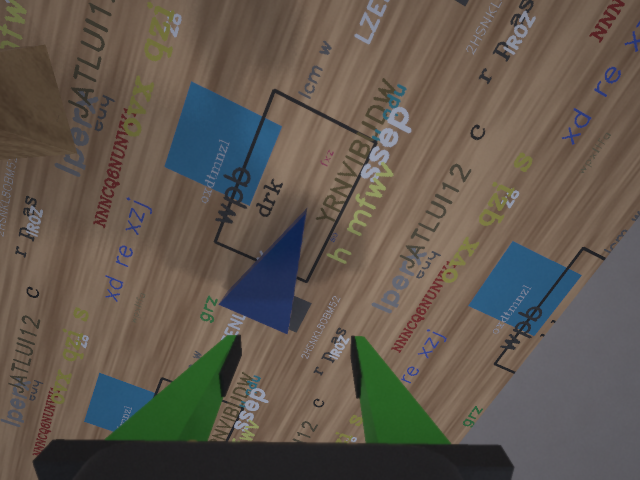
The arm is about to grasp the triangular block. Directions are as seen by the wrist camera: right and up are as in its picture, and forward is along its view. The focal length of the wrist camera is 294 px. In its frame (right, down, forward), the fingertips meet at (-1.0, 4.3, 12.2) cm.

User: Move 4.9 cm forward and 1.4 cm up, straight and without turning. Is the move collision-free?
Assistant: No
